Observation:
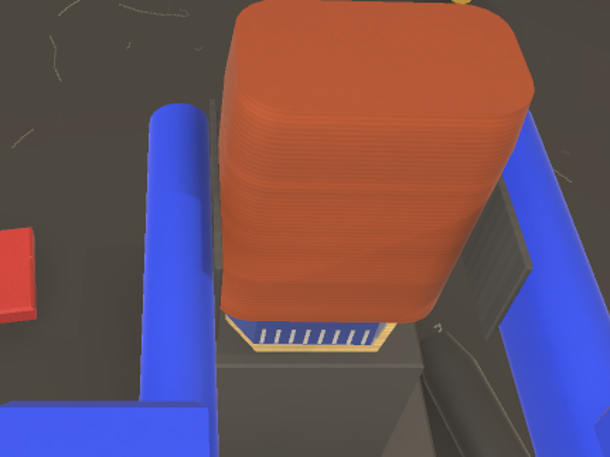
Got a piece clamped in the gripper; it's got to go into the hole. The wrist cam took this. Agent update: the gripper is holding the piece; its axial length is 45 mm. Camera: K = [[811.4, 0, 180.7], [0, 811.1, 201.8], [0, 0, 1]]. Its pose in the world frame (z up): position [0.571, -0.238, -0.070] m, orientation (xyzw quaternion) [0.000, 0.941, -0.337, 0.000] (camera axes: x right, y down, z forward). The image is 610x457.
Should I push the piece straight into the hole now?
No. Move the piece 1 mm to the right and 4 mm further from the camera. Then guide it straight in.
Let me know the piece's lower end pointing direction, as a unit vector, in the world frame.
[0.03, -0.01, -1.00]
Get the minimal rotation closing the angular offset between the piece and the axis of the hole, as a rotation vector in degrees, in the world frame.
[0, 2, 0]
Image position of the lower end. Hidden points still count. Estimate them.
x=307, y=310
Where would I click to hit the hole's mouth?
x=311, y=310
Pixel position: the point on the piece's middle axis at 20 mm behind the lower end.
x=332, y=220
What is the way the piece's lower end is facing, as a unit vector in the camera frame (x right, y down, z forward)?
[-0.03, 0.63, 0.78]
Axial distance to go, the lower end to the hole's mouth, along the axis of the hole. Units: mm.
5 mm
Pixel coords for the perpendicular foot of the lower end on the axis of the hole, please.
x=316, y=290
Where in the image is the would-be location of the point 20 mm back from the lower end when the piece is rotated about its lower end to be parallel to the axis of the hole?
x=328, y=219
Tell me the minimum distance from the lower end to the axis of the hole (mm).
4
